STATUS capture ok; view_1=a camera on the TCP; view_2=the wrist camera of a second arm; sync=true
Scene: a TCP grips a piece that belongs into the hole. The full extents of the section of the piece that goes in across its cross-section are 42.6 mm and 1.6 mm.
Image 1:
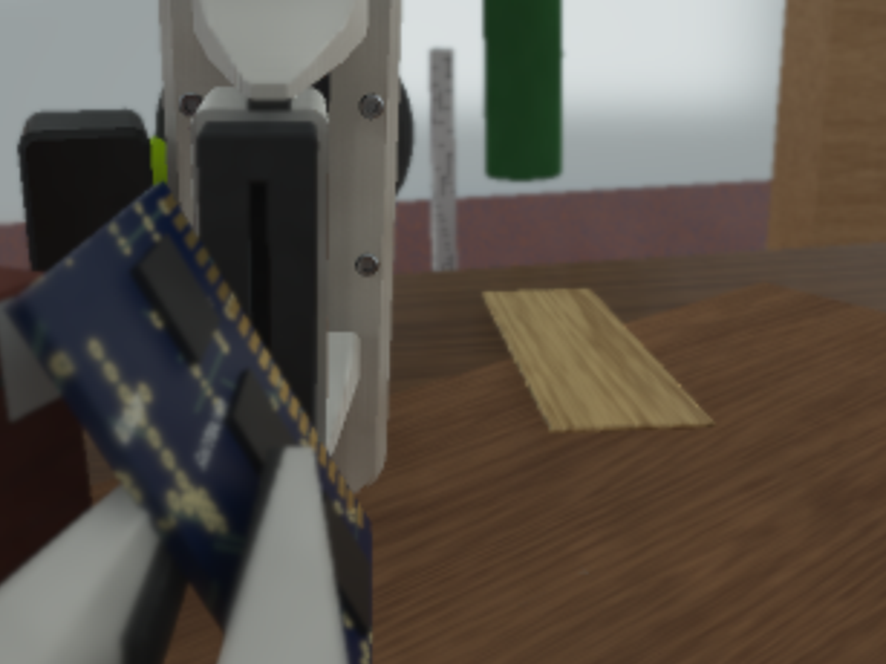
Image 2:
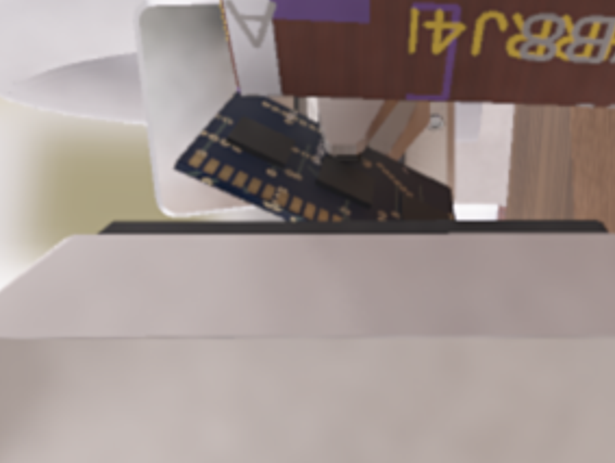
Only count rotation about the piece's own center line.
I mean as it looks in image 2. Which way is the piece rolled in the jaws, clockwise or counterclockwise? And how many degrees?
29° clockwise
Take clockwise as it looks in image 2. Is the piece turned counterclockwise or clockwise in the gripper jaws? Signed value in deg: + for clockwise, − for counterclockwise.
+29
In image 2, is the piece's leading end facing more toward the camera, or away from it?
Toward
